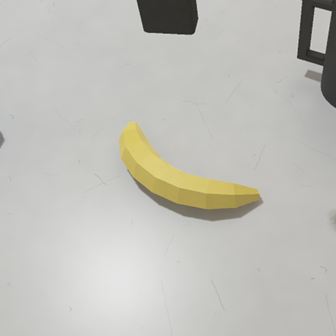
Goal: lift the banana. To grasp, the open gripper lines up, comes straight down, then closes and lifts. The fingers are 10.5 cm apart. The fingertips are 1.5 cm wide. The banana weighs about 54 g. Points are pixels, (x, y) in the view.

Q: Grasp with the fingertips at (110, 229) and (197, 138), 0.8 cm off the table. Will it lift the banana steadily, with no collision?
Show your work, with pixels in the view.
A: Way in: clear.
The fingers overlap it by 1.6 cm from their tips.
Width at the pads: 2.8 cm
Once gripped, the pads press on it head-on.
Weight: about 54 g
Center of mass: (170, 173), 0.9 cm horizontally from the middle of where it's gripped
The pads can hold that.
Answer: Yes.
